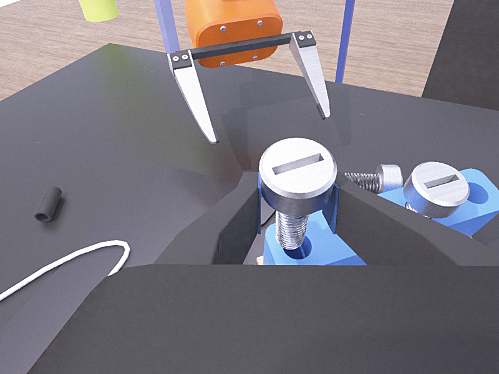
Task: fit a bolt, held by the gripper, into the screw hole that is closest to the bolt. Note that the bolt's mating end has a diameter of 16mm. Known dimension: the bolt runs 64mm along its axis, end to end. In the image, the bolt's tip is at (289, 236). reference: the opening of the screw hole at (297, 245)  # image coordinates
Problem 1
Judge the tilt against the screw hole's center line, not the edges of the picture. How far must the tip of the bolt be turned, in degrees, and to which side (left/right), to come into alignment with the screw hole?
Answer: 3 degrees, left
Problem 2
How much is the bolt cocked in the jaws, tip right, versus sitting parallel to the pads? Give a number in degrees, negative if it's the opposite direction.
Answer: 2
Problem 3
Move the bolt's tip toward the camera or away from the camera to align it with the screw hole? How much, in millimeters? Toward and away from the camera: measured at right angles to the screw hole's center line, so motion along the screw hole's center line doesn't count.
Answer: 2 mm away
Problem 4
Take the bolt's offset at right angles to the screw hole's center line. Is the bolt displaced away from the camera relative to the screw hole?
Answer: No
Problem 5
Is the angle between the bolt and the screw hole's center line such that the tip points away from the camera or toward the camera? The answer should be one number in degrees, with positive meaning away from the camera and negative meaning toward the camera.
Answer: 1
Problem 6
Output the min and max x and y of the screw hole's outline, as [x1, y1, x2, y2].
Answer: [282, 232, 311, 259]
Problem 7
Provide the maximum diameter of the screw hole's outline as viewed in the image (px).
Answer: 30
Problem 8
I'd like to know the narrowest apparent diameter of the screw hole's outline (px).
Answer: 26
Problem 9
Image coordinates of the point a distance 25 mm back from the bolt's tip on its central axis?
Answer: (292, 214)
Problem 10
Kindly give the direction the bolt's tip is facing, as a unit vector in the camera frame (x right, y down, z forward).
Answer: [0.05, 0.57, 0.82]
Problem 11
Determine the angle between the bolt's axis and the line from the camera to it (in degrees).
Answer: 26
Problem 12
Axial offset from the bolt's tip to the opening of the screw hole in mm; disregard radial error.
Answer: 12 mm
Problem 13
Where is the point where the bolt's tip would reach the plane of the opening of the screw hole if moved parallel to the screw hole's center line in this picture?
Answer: (287, 246)
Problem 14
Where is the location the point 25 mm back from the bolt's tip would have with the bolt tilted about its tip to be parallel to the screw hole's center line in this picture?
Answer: (294, 213)
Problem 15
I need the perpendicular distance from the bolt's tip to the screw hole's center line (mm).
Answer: 5
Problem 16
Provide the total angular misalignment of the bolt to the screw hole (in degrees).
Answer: 3
